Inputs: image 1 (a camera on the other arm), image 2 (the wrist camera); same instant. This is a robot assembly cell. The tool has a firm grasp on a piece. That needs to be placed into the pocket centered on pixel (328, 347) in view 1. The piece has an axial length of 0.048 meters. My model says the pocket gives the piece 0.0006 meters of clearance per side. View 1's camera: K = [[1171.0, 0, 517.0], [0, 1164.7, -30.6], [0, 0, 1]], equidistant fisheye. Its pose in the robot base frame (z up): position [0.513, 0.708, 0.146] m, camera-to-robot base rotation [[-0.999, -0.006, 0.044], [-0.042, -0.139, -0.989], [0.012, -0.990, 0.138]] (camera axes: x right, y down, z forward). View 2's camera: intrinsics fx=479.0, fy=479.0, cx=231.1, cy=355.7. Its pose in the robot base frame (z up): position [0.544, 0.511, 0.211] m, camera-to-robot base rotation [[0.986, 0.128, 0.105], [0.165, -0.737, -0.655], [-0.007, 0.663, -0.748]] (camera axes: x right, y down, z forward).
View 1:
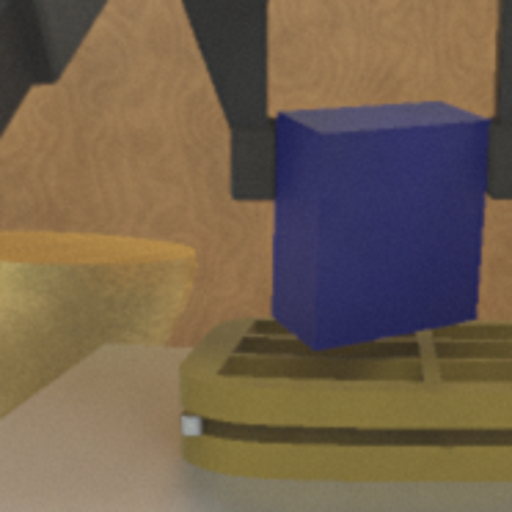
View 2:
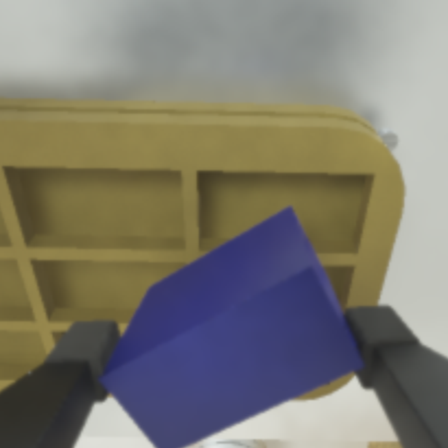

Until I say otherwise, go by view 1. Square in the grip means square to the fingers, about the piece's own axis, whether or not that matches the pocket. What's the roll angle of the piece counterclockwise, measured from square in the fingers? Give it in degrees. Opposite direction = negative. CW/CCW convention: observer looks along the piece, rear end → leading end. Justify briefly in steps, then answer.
Across its leading end, its midline runs from x=292, y=333 to x=451, y=305
Square in the fingers, that would run from x=282, y=316 to x=467, y=320
So it's rolled about 27° counterclockwise
Answer: 27

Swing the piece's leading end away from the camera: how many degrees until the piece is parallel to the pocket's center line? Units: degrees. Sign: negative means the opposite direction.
-13

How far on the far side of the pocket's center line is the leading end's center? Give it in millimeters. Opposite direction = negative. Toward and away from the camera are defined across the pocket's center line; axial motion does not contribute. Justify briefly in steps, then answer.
View 1: leading end at x=375, y=319, pocket at x=328, y=347
View 2: leading end at x=237, y=281, pocket at x=274, y=296
Let g be the gap along the axis, d the offset away from view 1's camera, and s the offset to the right in view 1
s ≈ 10.9 mm
In view 1 it looks 6.8 mm out along the axis: 0.98 g + 0.19 d = 6.8
In view 2 it looks -5.2 mm out along the axis: 0.57 g + 0.81 d - 0.11 s = -5.2
Solving: g = 9.1 mm, d = -11.4 mm
Answer: -11.4

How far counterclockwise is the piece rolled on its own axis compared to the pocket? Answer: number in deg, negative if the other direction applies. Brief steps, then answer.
Across its leading end, its midline runs from x=292, y=333 to x=451, y=305
Matched to the pocket, that would run from x=282, y=313 to x=467, y=323
So it's rolled about 32° counterclockwise
Answer: 32
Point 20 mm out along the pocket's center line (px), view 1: x=328, y=266
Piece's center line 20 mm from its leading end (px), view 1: x=378, y=238
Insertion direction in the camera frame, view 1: [-0.01, 0.99, -0.14]
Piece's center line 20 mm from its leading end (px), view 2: x=234, y=310
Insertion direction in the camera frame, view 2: [0.01, -0.66, 0.75]
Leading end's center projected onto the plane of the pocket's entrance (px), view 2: x=237, y=263
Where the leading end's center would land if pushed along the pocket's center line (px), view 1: x=374, y=357

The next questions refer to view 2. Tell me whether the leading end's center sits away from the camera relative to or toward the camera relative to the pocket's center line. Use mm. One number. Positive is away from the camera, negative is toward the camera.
-12.0

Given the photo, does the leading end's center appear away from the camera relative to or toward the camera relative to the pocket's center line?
Toward

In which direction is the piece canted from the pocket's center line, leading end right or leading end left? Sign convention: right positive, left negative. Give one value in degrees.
1

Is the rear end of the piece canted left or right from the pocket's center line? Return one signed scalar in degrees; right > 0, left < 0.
-1
